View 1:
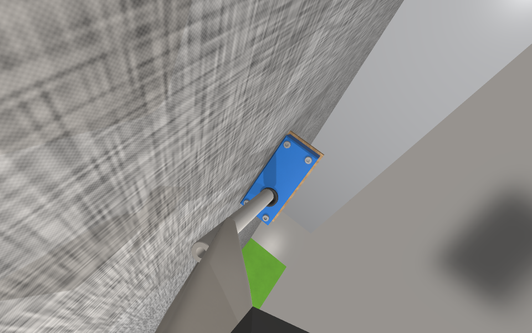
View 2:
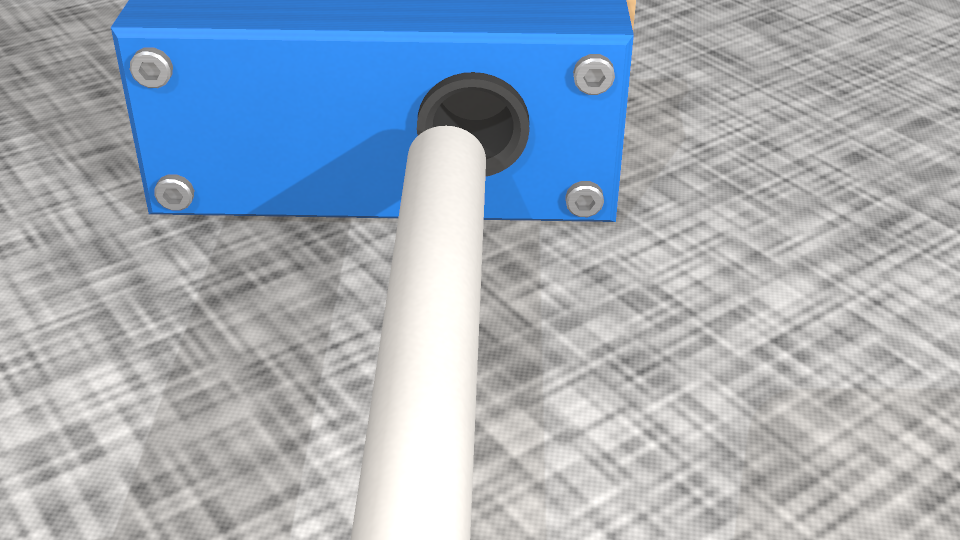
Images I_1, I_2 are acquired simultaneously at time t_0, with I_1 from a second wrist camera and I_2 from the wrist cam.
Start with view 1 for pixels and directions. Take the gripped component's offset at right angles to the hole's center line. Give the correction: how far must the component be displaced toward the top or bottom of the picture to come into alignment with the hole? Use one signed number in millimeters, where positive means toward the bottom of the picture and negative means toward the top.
+4 mm
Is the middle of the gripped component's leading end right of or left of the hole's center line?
right
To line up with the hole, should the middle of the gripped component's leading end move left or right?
left
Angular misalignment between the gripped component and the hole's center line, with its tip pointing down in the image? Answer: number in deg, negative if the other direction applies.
1
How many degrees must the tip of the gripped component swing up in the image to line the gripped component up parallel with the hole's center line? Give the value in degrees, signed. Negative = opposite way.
1
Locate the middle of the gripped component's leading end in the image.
(267, 195)
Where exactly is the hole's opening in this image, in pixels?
(268, 197)
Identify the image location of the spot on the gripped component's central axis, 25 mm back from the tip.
(257, 204)
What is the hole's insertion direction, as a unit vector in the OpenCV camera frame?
[0.30, -0.17, 0.94]
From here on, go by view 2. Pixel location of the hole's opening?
(472, 130)
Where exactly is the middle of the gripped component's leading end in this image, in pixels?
(446, 160)
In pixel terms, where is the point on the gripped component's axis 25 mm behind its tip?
(437, 262)
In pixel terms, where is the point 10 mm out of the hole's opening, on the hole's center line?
(471, 164)
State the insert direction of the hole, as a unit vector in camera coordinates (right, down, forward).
[0.02, -0.60, 0.80]
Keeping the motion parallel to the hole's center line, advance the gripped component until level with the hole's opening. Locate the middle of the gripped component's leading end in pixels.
(448, 136)
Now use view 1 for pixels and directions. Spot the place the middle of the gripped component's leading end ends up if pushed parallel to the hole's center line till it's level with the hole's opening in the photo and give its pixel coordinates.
(269, 193)
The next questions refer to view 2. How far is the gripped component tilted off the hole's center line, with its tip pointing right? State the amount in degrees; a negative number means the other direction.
0
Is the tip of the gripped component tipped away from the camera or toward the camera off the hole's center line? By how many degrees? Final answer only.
0 deg
